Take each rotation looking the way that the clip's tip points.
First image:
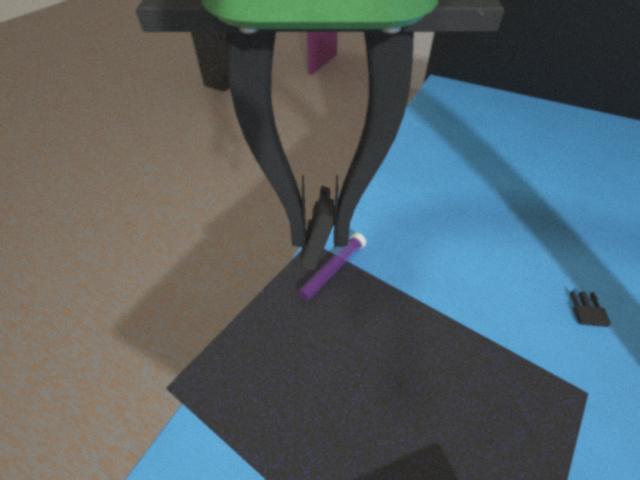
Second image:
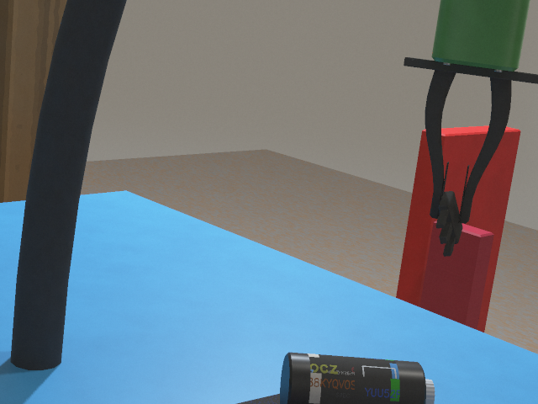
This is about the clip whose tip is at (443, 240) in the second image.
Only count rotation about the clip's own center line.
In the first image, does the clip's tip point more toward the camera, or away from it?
away

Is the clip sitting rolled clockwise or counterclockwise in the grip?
clockwise
